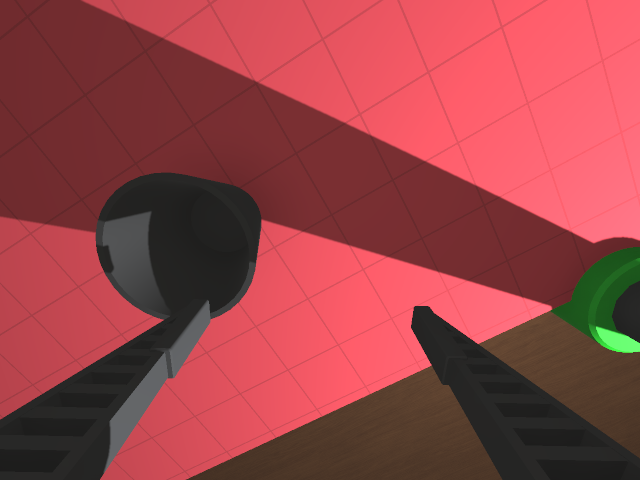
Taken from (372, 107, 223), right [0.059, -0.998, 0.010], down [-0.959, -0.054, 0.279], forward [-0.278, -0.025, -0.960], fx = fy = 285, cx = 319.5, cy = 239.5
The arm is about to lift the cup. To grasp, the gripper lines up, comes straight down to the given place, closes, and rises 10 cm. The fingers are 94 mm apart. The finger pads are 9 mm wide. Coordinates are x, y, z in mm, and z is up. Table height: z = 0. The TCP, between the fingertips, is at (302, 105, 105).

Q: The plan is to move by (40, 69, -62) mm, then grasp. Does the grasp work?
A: Yes

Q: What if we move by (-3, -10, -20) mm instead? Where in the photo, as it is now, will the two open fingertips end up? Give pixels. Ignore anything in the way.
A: (243, 296) and (418, 302)

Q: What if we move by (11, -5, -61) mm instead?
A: (249, 248) and (392, 253)

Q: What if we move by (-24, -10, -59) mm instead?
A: (258, 298) and (394, 302)

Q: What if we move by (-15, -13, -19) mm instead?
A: (247, 317) and (419, 322)

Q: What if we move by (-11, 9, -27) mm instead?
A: (212, 302) and (379, 307)

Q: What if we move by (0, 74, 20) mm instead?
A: (1, 328) and (243, 334)

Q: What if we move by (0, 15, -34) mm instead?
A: (204, 279) and (367, 284)

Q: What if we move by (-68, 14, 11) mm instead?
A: (180, 443) and (371, 447)
